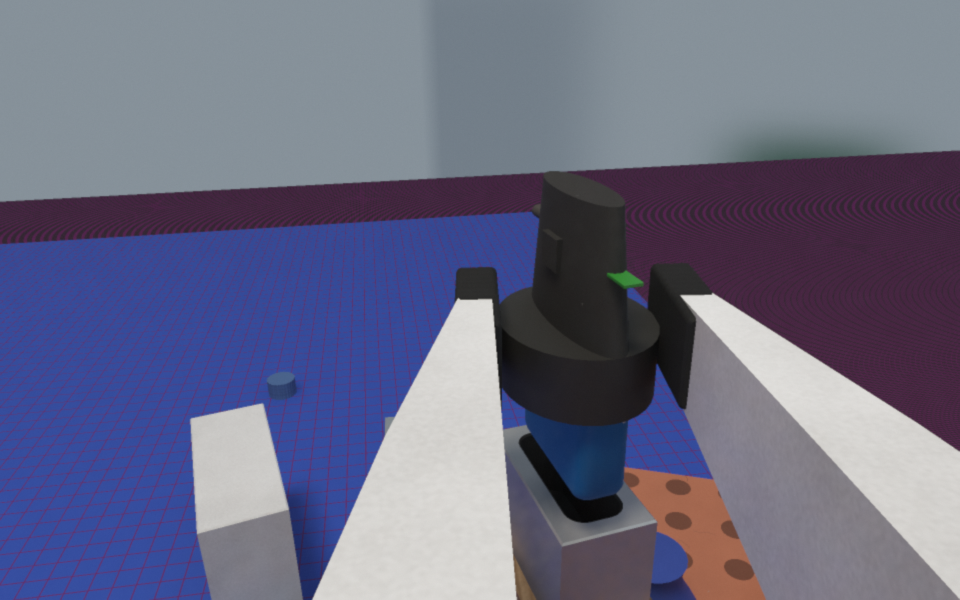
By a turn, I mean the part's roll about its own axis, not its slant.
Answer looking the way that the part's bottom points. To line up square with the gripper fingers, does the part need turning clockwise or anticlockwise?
clockwise
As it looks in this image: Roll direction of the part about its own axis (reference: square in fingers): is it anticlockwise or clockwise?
anticlockwise
